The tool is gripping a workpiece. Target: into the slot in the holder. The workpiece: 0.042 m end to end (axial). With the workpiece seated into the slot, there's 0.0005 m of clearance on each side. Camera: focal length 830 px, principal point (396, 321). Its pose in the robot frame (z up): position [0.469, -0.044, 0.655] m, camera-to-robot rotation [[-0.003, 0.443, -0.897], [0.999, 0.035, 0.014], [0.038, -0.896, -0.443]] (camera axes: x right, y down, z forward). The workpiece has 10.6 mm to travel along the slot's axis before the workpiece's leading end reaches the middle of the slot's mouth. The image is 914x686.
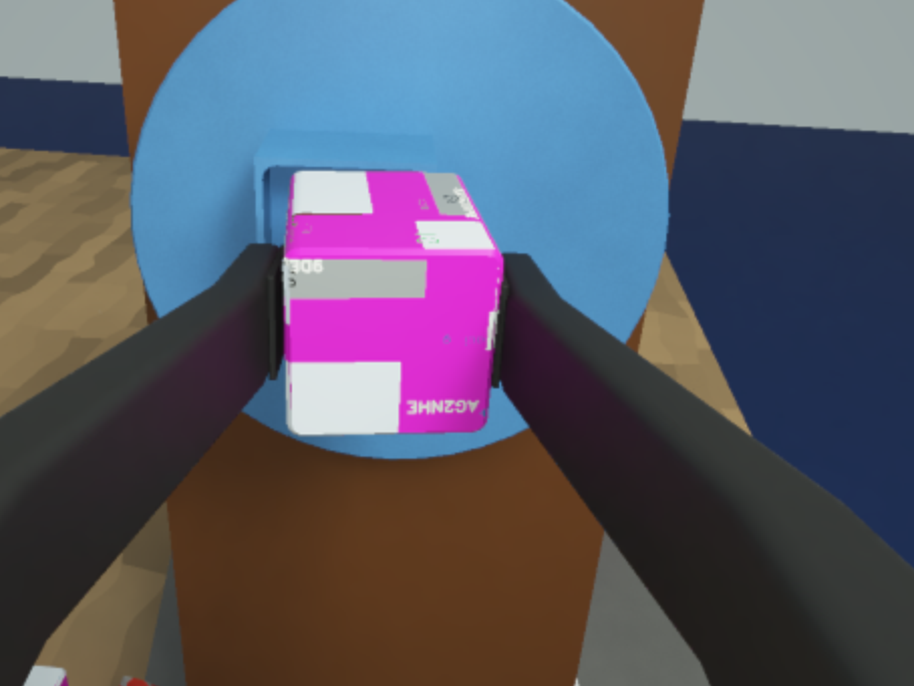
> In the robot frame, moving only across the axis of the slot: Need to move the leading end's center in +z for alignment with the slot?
No
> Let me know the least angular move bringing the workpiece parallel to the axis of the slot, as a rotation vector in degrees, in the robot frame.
[0, 0, -5]
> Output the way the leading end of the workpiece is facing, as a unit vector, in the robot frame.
[-1.00, -0.09, 0.01]
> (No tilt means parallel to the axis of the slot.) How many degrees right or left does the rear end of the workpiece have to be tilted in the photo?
5° left.
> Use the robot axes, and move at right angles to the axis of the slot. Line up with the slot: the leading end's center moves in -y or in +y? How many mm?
6.7 mm -y
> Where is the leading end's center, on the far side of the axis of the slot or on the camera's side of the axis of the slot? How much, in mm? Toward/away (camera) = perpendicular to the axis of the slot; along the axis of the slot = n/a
3.8 mm to the camera's side
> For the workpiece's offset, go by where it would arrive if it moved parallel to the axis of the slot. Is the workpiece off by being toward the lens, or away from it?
Toward the lens, 3.8 mm.
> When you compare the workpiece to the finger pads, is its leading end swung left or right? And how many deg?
5° left
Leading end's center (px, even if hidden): (374, 251)
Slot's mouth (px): (344, 246)
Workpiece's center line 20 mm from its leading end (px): (381, 292)
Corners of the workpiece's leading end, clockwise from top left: (294, 174), (457, 176), (447, 321), (296, 322)
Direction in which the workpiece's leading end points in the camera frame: [-0.09, -0.45, 0.89]
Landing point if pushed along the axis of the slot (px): (375, 233)
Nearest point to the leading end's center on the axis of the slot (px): (341, 264)
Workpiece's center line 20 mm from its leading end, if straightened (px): (371, 291)
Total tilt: 5°
